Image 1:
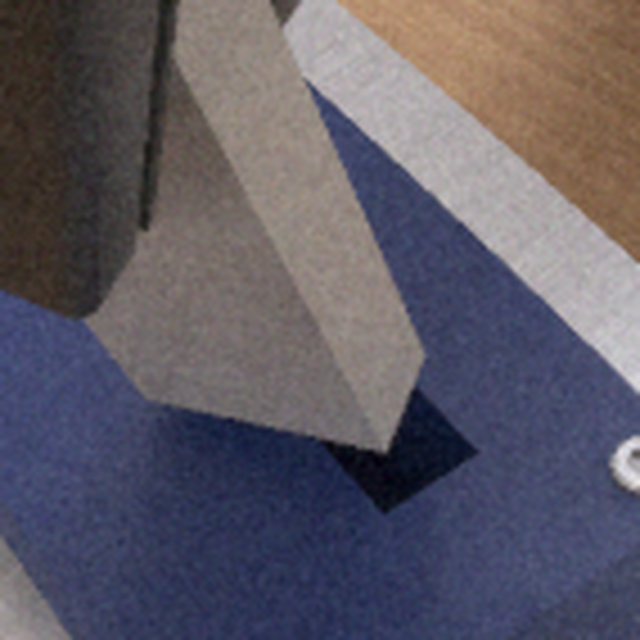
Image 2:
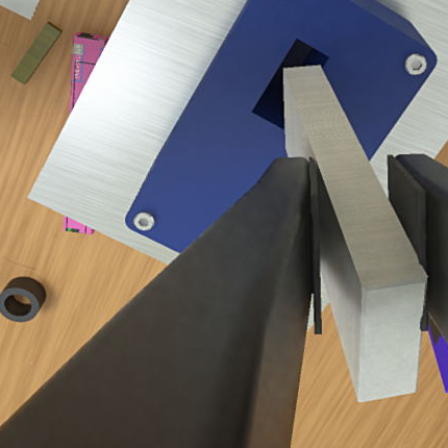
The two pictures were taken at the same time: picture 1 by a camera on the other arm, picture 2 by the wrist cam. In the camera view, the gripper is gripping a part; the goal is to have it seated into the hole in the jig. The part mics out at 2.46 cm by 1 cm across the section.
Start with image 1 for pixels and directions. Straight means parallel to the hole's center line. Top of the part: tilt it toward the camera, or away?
Away
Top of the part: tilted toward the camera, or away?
Toward
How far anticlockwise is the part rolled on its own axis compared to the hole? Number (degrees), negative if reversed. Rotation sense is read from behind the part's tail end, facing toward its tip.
32
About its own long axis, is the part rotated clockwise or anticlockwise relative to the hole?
anticlockwise
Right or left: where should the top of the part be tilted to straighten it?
right
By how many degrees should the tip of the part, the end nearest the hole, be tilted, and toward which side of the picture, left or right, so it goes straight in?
11° to the left
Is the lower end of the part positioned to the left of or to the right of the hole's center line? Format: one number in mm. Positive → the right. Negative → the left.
-5.9
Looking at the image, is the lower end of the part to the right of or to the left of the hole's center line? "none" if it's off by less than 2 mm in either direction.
left
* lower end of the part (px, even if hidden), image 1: [283, 379]
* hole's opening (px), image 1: [351, 395]
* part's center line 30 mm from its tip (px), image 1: [164, 183]
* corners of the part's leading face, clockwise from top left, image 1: [192, 317], [419, 361], [384, 449], [154, 398]
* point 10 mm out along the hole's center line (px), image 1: [341, 327]
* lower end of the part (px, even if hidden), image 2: [302, 106]
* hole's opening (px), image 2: [289, 85]
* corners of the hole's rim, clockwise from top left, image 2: [296, 38], [329, 57], [283, 129], [251, 112]
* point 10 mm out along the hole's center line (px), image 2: [289, 97]
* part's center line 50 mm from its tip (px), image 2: [345, 221]
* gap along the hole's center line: 4.5 mm
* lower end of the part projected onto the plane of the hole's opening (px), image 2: [302, 101]
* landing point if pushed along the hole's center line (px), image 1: [290, 408]
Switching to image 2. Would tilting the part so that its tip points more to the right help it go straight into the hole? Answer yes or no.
yes
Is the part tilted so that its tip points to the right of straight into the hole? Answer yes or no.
no
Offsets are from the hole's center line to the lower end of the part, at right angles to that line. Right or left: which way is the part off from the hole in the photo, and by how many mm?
Right, 3.5 mm
